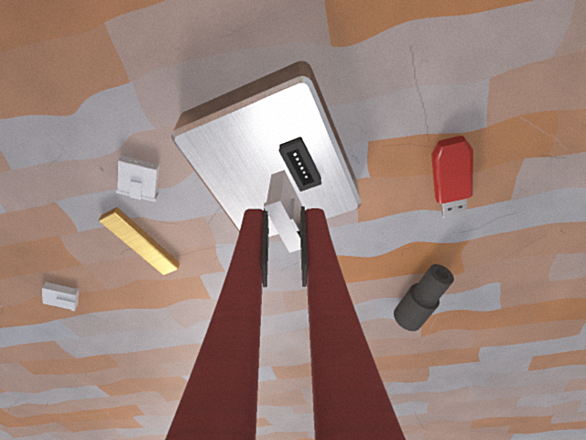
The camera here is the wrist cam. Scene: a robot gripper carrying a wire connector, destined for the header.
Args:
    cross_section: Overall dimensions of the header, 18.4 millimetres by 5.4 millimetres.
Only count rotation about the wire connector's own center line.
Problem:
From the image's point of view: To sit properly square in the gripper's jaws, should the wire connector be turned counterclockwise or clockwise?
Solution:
Clockwise
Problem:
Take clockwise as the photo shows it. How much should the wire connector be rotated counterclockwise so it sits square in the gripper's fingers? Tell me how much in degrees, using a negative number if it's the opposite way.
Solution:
-23.8
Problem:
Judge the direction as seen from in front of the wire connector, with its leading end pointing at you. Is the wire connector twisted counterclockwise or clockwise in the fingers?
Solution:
Clockwise
